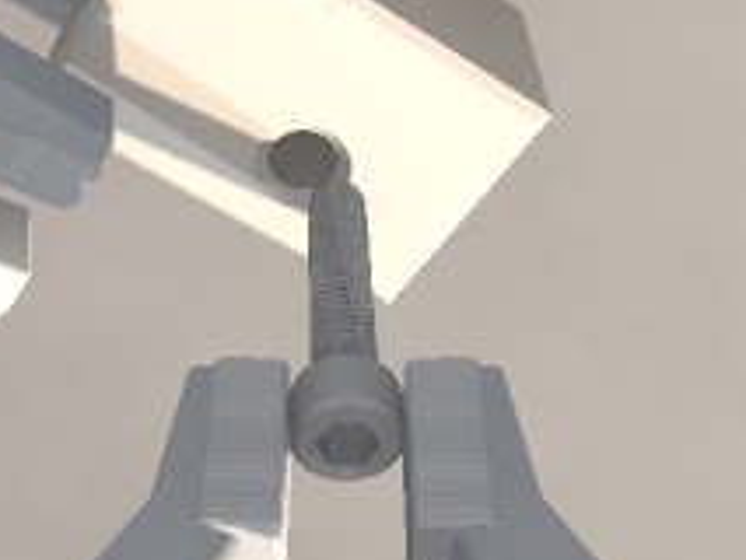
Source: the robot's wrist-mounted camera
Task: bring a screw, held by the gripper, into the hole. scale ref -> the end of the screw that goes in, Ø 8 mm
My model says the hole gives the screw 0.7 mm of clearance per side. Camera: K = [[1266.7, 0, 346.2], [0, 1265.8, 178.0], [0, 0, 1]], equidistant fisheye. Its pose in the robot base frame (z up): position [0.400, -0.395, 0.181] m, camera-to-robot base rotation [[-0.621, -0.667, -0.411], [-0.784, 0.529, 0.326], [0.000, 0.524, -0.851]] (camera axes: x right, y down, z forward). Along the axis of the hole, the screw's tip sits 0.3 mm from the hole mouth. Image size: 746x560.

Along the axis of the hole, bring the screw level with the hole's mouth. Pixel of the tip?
(337, 202)
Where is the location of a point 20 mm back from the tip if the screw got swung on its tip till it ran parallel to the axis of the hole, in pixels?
(336, 291)
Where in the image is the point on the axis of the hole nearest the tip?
(302, 168)
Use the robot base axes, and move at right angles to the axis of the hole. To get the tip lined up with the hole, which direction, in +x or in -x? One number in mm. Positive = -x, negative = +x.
-7.3
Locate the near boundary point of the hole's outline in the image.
(303, 137)
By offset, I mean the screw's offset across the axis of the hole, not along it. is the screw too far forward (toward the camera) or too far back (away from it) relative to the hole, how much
too far back, 5.5 mm
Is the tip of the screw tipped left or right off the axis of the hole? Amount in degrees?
1.7° left
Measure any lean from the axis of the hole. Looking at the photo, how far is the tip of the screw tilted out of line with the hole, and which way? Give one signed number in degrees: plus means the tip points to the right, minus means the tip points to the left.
-1.7°
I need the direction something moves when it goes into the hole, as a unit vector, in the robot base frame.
[0.00, 0.00, -1.00]
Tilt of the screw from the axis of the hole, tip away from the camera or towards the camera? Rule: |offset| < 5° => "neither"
neither
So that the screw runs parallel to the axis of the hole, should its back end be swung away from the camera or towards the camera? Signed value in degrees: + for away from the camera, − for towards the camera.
+0.9
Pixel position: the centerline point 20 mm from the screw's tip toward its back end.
(340, 289)
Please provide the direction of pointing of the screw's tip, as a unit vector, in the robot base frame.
[0.01, 0.03, -1.00]
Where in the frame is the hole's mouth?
(302, 167)
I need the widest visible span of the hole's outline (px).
70
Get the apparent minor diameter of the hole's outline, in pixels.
60
